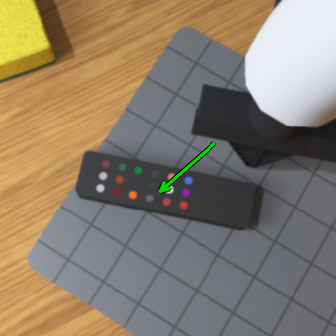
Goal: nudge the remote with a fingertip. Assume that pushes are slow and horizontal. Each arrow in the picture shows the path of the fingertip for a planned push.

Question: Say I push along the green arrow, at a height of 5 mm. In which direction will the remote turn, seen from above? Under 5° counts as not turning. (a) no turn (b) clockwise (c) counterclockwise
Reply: a
